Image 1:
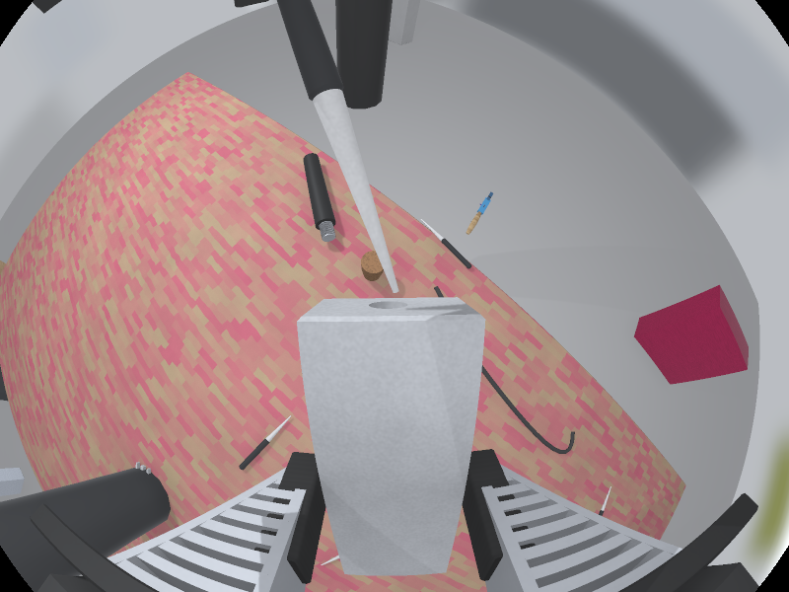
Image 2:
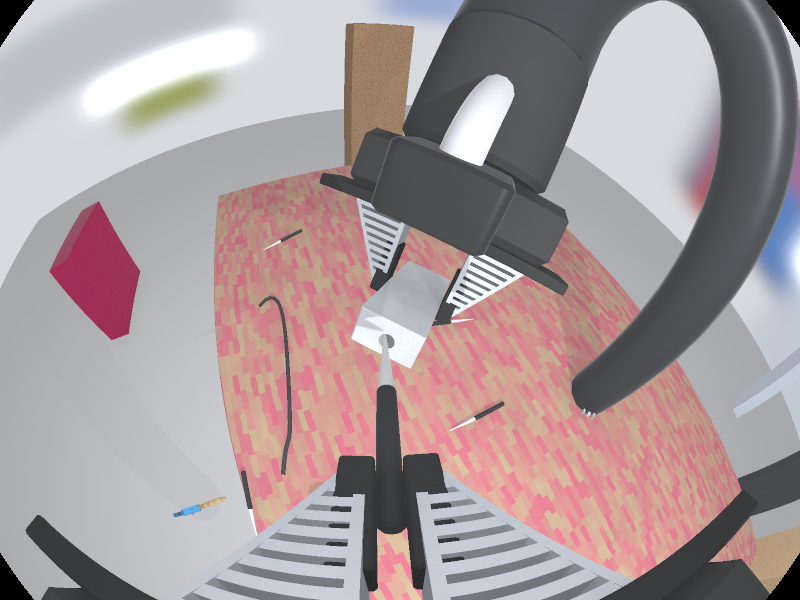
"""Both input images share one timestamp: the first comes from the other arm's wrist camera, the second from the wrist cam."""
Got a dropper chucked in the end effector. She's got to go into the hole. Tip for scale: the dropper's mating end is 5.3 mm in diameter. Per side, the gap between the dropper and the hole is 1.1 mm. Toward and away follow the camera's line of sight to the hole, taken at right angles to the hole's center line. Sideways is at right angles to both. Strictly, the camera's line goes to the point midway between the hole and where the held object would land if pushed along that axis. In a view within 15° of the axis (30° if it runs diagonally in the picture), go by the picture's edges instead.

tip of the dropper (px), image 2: [384, 335]
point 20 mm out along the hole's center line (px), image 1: [387, 198]
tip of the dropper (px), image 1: [396, 291]
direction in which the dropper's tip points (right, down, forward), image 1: [0.32, 0.91, 0.27]
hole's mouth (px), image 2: [386, 341]
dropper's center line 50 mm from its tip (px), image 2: [387, 421]
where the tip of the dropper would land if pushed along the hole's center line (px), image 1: [396, 309]
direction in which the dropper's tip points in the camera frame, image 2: [-0.06, -0.38, 0.92]
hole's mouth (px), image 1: [388, 304]
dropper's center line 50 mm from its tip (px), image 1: [307, 39]
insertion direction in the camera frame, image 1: [0.01, 0.99, 0.16]
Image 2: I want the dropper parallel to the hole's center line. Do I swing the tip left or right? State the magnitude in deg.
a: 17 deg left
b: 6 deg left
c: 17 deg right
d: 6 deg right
c
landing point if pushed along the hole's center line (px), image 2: [387, 331]
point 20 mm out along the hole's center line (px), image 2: [369, 366]
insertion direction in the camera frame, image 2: [0.28, -0.36, 0.89]
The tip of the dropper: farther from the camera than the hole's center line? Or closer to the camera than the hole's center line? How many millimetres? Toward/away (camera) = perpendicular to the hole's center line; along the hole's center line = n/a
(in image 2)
closer, 4.4 mm
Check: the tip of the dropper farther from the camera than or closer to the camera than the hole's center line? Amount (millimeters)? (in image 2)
closer, 4.4 mm
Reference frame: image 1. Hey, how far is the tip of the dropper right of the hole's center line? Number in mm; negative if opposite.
1.4
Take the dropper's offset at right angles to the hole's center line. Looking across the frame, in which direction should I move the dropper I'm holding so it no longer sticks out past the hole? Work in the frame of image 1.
To the left.
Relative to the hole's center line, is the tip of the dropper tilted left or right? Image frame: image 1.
right
